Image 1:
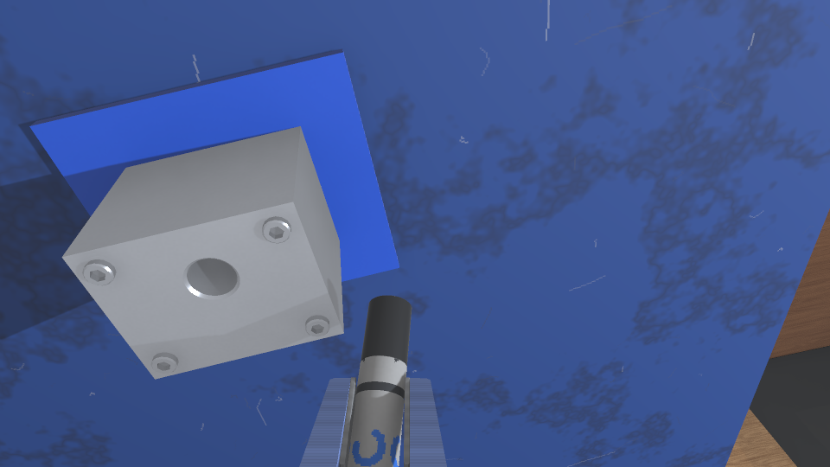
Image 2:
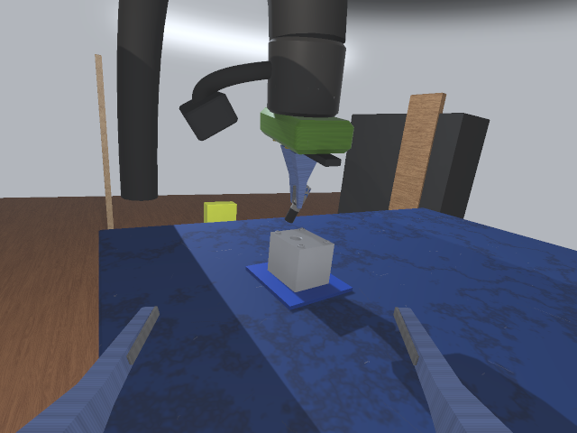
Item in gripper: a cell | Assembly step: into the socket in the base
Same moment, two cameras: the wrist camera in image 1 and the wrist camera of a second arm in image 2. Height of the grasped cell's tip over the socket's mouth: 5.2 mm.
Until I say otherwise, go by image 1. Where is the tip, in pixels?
x=390, y=305
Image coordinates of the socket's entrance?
x=211, y=279
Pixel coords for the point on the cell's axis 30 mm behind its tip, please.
x=376, y=432
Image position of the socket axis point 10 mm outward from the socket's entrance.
x=203, y=308
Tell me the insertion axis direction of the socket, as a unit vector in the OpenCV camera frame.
[-0.14, -0.55, 0.82]
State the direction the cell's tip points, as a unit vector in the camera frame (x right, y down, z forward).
[0.07, -0.79, 0.61]
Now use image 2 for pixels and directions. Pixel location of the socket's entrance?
x=296, y=238
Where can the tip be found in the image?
x=288, y=220
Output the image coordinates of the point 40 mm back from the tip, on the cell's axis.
x=305, y=189
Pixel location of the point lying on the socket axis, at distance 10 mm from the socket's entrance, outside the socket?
x=297, y=228
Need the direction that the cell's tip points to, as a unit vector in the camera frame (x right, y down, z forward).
[-0.46, 0.84, 0.30]
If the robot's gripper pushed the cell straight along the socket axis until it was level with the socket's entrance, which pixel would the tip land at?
x=288, y=225
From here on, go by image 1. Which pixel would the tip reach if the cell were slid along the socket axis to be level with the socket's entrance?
x=388, y=291
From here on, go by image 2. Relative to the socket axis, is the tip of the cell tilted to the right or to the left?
Left
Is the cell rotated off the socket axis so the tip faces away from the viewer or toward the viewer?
Away
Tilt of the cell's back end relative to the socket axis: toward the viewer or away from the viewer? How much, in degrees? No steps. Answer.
Toward, 3°
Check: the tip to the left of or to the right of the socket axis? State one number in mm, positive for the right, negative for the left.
-10
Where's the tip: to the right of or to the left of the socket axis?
Left
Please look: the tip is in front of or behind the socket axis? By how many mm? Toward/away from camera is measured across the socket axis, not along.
Behind, 41 mm
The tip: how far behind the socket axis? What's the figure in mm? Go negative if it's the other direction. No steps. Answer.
41
